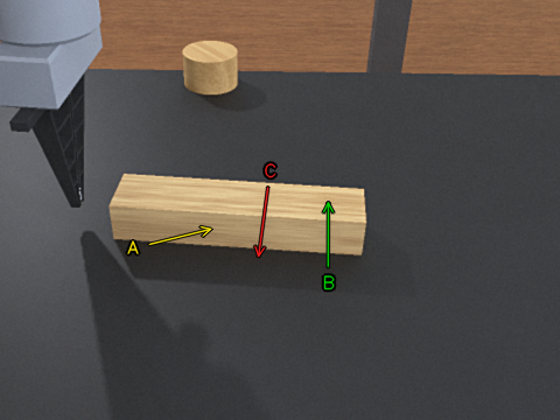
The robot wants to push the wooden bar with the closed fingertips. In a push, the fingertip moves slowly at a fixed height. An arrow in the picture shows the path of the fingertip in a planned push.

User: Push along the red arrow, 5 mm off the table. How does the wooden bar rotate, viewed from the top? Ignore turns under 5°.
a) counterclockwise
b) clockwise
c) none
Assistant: b
